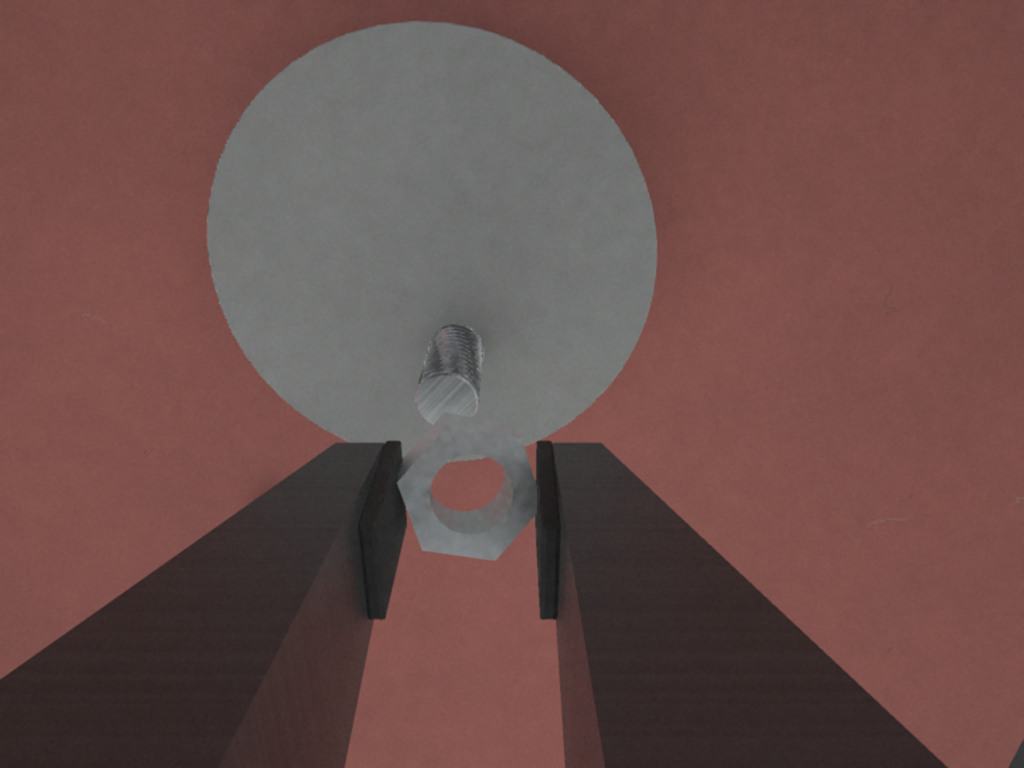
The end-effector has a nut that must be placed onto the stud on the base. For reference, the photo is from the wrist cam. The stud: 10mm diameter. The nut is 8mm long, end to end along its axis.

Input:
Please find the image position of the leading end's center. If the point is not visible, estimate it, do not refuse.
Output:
[465, 475]
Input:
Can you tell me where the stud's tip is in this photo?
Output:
[446, 402]
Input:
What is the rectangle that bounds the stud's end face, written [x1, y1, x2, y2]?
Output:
[414, 373, 477, 429]
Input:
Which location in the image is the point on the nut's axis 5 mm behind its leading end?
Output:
[469, 486]
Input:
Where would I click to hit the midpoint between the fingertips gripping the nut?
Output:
[470, 482]
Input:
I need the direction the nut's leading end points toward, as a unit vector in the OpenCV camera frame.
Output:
[-0.15, -0.15, 0.98]
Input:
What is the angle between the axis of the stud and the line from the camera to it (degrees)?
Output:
27.7
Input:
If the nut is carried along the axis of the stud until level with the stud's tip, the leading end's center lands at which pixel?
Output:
[471, 422]
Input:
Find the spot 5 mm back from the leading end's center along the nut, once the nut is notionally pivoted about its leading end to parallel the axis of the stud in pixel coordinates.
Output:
[463, 496]
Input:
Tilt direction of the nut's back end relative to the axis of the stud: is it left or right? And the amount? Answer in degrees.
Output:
6.0° right
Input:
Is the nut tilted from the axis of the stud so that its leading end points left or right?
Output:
Left
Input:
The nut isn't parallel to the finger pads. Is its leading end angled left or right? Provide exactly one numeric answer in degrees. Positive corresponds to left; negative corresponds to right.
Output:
+8.6
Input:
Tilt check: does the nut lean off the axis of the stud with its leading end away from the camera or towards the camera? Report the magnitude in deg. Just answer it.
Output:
17.9° away
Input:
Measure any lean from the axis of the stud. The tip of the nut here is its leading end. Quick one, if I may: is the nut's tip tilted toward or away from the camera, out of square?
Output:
Away
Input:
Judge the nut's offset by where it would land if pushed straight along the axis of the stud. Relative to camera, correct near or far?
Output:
Near
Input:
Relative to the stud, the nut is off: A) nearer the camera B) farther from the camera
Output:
B
